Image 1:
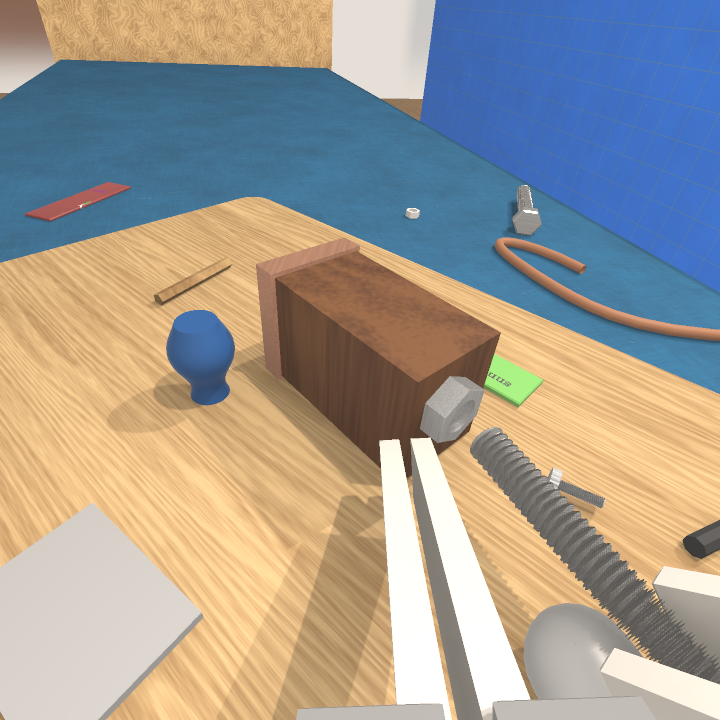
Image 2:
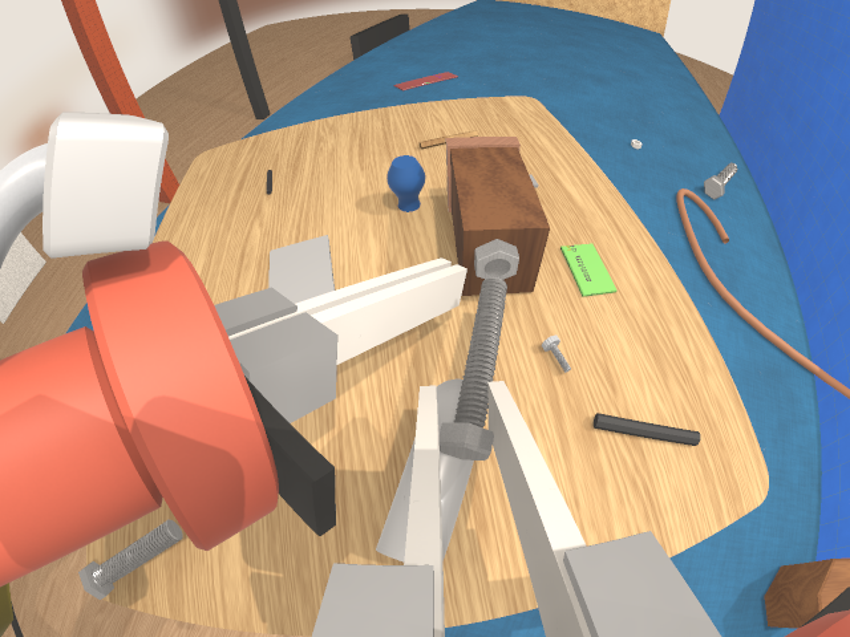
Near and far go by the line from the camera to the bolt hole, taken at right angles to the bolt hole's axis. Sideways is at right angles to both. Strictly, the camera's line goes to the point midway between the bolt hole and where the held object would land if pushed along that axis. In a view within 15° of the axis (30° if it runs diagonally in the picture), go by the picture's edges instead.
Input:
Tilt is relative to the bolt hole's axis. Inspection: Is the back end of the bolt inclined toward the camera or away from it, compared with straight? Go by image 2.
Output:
The back end is inclined 4° toward the camera.
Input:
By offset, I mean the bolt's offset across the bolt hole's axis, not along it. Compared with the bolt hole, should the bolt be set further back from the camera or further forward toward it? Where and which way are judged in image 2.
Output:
Further back
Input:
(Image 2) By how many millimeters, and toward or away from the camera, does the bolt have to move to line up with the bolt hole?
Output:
1.5 mm away from the camera.
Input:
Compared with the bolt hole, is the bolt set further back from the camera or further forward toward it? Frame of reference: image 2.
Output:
Further forward
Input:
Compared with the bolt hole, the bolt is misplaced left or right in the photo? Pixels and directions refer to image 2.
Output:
Left
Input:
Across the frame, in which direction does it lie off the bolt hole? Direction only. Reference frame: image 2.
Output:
left
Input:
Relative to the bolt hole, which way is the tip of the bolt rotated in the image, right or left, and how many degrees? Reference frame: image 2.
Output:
Right, 15 degrees
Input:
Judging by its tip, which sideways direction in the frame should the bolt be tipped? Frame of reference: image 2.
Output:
Left
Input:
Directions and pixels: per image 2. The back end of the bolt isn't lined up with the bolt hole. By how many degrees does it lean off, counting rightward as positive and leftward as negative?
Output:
-15°
